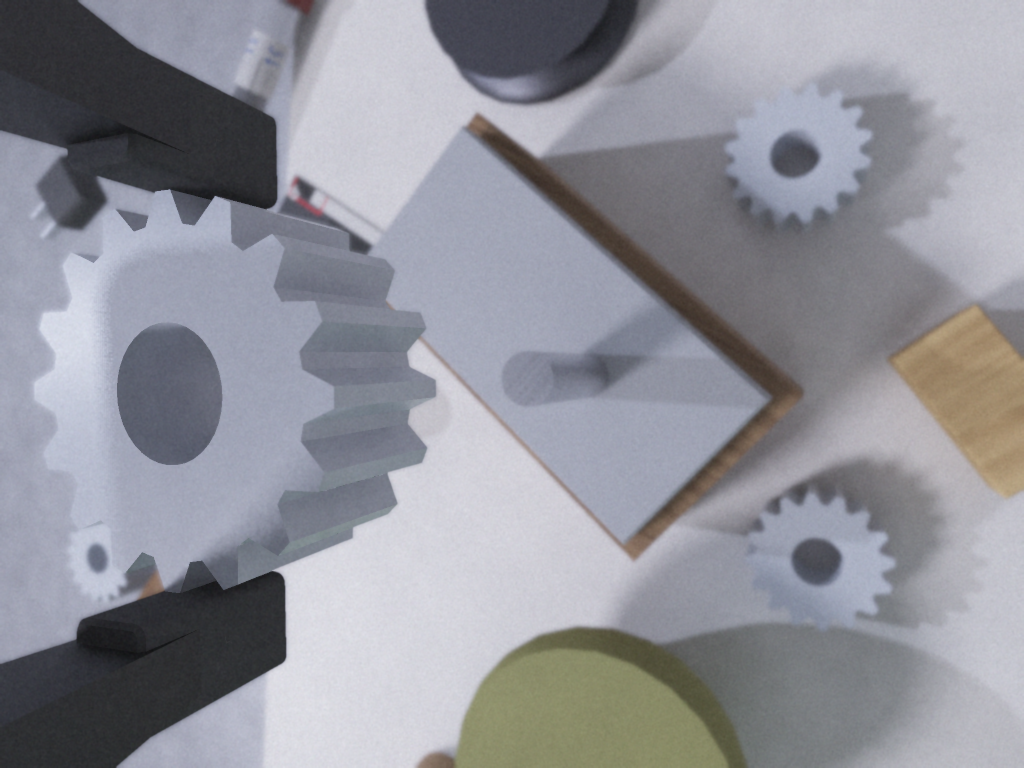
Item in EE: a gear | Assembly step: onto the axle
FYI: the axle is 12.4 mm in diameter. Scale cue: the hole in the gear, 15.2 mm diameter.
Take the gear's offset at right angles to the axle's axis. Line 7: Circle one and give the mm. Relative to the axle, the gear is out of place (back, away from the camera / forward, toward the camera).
Back, away from the camera, 5.2 mm
